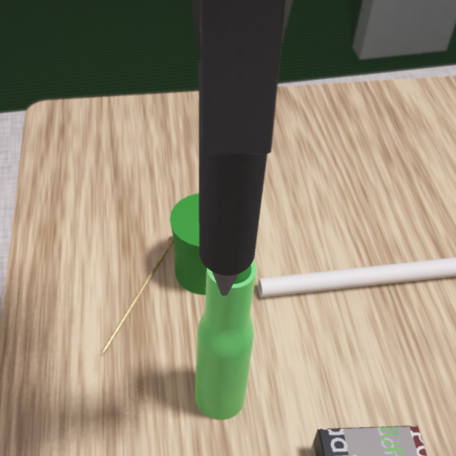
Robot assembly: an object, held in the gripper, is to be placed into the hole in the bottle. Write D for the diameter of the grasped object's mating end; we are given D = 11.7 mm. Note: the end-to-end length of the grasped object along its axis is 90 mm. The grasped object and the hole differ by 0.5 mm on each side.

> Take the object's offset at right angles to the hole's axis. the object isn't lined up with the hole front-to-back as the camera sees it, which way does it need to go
back, away from the camera
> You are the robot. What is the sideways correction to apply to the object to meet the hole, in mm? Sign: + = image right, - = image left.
+2 mm
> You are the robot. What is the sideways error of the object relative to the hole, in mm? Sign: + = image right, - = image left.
-2 mm
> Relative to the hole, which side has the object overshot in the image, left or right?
Left
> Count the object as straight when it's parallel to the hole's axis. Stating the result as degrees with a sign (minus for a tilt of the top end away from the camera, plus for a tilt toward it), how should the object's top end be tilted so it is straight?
-6.9°
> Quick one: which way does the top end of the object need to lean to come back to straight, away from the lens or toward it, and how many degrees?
Away from the lens, 6.9°
